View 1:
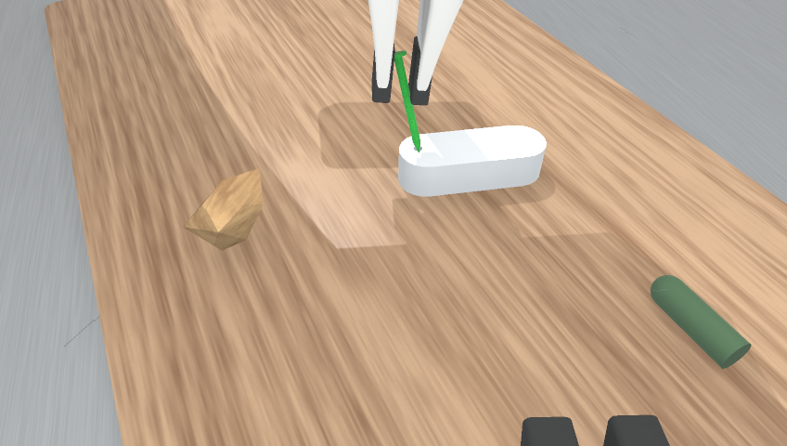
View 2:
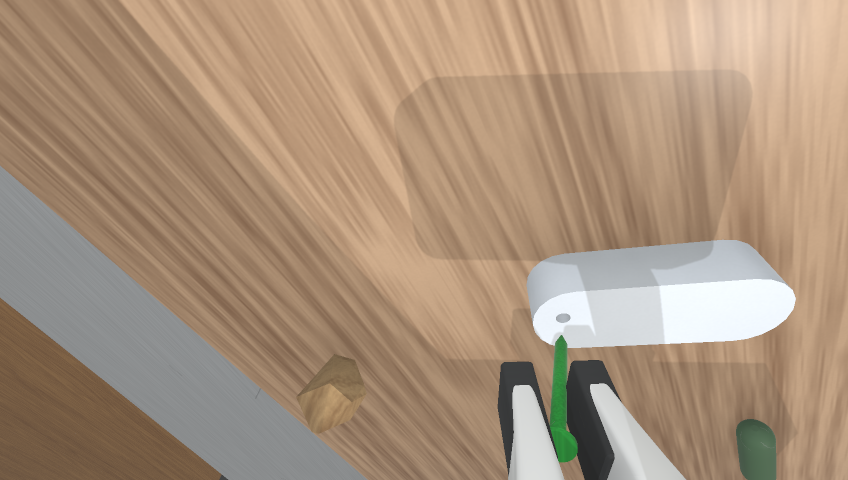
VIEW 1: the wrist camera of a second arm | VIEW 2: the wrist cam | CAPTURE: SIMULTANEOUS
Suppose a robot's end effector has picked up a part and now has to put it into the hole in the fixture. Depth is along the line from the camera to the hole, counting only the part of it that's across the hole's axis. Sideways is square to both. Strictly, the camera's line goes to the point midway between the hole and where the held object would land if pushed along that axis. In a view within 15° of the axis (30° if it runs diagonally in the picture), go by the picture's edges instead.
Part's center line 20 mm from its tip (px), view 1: [408, 105]
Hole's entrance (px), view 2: [563, 318]
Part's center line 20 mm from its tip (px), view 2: [559, 379]
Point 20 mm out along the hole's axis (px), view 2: [578, 382]
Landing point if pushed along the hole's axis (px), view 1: [418, 156]
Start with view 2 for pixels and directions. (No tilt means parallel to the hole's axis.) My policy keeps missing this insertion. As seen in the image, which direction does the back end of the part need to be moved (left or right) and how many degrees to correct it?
Right, 7 degrees
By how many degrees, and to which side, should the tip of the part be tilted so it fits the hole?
7° to the left
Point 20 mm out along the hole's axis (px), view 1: [420, 107]
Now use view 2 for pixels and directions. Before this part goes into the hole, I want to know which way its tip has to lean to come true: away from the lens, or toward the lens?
Toward the lens
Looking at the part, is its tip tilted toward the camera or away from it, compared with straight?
away
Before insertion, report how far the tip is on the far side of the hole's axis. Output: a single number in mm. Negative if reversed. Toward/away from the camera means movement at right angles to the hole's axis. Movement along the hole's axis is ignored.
5
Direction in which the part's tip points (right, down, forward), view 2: [0.33, -0.30, 0.90]
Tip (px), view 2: [561, 335]
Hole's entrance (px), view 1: [417, 148]
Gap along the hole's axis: 2 mm
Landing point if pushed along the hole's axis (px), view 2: [560, 330]
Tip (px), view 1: [419, 152]
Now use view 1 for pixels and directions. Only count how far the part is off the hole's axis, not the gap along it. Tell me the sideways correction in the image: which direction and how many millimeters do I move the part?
Left, 1 mm
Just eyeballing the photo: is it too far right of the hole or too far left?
It's too far right.
